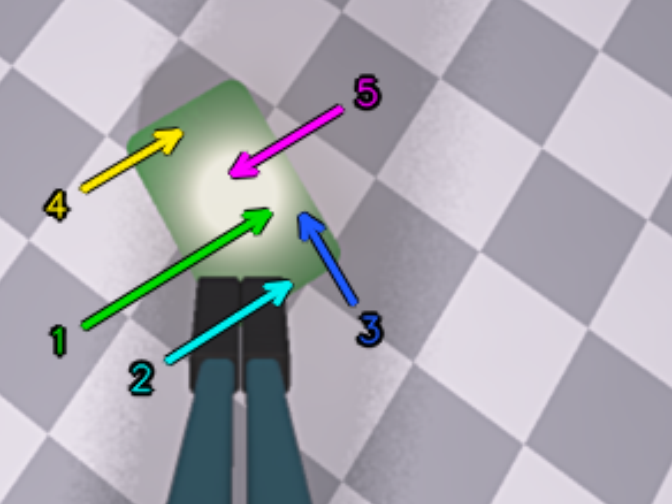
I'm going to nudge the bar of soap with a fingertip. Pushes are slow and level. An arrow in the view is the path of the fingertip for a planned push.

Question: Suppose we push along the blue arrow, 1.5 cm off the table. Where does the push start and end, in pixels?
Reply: From (353, 302) to (303, 216)

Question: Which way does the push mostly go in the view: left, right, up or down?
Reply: up

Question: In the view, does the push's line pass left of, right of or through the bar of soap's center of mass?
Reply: Right of it

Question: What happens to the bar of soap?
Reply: It slides, and turns counterclockwise by about 15° (seen from above).
